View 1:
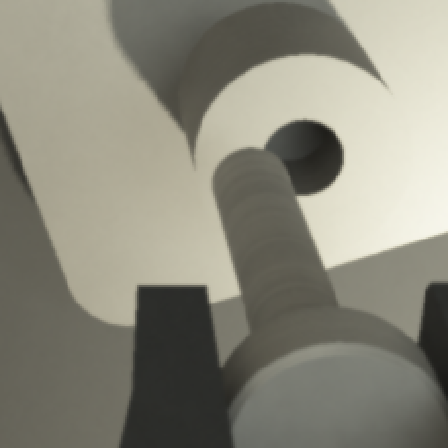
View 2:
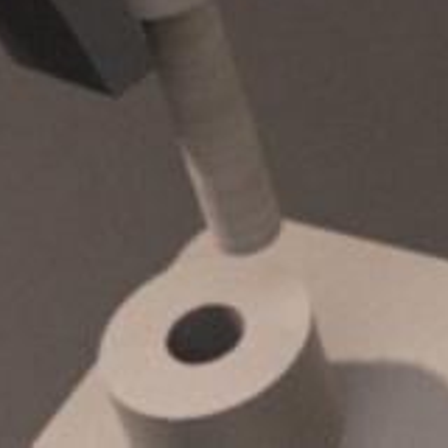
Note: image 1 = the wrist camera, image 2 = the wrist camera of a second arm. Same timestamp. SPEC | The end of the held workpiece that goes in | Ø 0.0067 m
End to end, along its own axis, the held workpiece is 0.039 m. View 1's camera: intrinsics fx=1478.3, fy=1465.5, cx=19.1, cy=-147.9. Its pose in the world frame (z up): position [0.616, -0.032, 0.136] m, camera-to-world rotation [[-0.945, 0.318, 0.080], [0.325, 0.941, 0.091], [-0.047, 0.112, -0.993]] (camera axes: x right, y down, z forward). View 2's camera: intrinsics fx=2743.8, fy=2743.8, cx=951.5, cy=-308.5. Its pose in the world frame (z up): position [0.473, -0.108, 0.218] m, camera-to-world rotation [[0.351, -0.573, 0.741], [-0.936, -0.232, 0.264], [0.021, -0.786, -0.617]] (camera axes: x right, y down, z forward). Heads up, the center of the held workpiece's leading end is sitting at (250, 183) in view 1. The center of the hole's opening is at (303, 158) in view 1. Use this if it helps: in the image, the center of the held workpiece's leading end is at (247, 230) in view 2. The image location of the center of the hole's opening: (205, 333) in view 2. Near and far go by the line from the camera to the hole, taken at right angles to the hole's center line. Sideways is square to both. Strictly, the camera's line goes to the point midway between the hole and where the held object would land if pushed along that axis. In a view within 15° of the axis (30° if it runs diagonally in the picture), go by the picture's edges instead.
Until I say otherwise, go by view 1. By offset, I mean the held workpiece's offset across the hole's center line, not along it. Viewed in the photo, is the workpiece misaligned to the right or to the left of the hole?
Left
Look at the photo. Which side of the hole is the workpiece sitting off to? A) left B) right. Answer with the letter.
A
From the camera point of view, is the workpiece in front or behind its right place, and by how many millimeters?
In front, 4.3 mm
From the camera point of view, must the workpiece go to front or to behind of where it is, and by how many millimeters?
To behind, 4.3 mm
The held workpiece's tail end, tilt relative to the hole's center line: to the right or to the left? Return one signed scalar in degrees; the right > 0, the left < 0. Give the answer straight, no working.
0
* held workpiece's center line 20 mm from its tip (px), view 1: (287, 297)
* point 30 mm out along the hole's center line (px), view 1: (373, 321)
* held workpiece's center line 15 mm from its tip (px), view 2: (212, 120)
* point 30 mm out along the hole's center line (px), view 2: (129, 115)
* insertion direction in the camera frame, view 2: [0.07, 0.81, 0.59]
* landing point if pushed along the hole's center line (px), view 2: (270, 302)
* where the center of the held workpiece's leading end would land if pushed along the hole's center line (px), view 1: (235, 136)
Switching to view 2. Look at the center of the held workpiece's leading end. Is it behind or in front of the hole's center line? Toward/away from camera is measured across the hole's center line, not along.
behind
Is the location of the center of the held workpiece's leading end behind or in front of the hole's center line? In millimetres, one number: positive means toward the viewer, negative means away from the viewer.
-0.9
